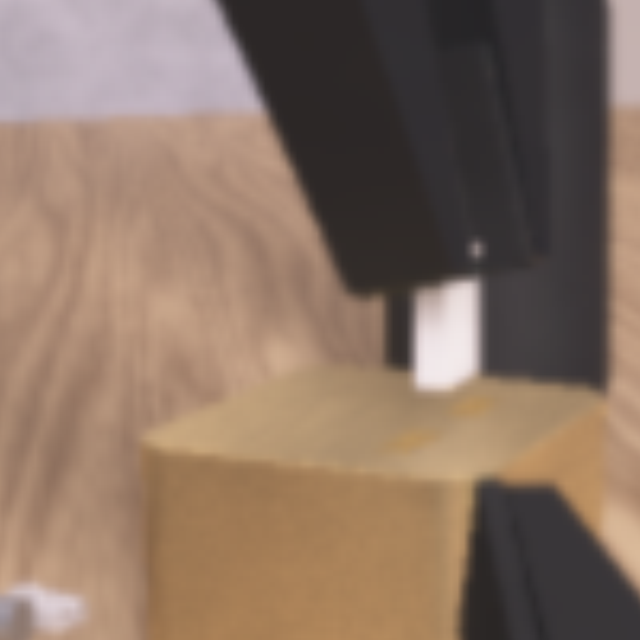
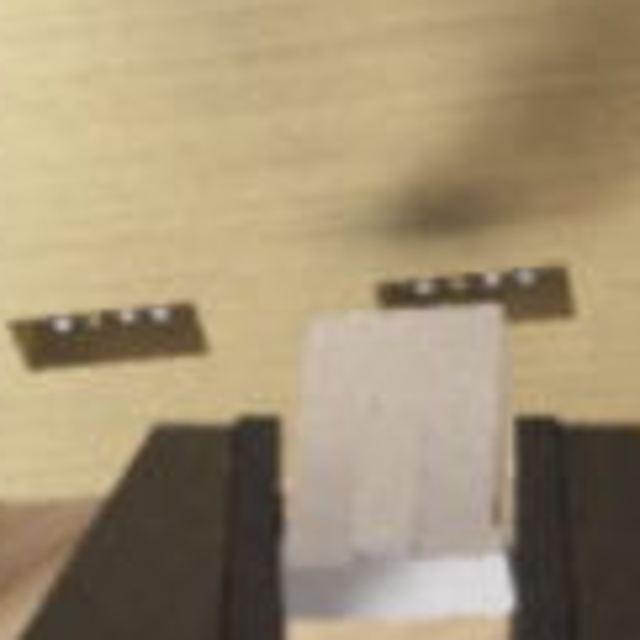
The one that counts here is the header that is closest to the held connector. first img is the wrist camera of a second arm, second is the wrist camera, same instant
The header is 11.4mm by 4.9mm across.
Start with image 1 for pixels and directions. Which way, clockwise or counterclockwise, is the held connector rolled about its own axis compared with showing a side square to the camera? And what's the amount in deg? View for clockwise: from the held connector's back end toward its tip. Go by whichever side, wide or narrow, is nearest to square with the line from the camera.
Hard to tell from this view: somewhere between 30° clockwise and 8° counterclockwise. I'd look again from closer, or from another side.
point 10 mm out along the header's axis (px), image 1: (474, 335)
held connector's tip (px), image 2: (410, 332)
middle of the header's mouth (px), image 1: (473, 406)

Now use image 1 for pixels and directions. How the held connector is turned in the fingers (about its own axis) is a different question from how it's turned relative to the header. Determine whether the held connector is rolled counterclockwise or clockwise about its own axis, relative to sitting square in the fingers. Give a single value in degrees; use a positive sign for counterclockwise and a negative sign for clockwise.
9
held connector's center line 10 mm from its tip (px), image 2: (401, 468)
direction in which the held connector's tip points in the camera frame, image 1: [0.06, 0.94, 0.33]
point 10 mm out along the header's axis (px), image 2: (475, 433)
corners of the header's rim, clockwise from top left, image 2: (371, 283), (567, 263), (577, 318), (385, 337)
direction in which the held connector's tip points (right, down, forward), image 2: [0.05, -0.80, 0.60]
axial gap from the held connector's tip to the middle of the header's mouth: 4.2 mm
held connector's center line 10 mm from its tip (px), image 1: (446, 308)
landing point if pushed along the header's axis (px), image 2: (411, 278)
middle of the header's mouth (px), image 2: (475, 301)
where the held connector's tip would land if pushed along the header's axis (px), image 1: (447, 409)

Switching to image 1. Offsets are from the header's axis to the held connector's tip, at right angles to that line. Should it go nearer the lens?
No

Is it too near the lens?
Yes
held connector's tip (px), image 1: (448, 380)

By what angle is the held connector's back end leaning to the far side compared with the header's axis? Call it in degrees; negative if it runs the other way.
-2
